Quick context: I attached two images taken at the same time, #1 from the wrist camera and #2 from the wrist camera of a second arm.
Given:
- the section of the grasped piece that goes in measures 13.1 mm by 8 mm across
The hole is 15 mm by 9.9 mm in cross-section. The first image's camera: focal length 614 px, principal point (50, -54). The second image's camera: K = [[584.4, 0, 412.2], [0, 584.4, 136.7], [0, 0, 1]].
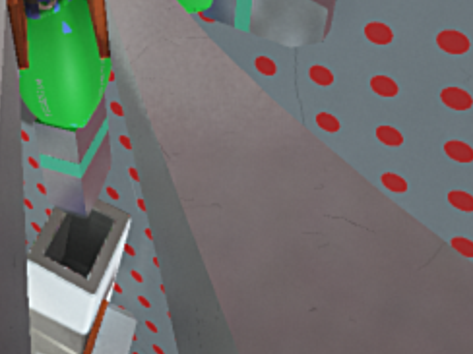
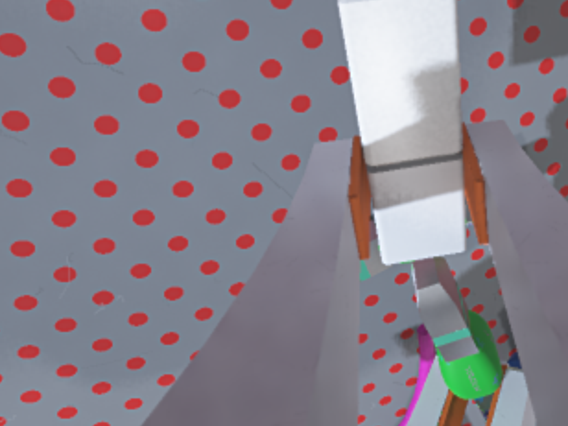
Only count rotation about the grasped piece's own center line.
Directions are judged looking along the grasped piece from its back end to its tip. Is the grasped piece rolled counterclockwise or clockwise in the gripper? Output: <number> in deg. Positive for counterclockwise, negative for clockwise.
-30
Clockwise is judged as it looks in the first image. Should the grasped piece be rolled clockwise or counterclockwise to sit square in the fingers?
counterclockwise
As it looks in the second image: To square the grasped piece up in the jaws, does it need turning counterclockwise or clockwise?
clockwise
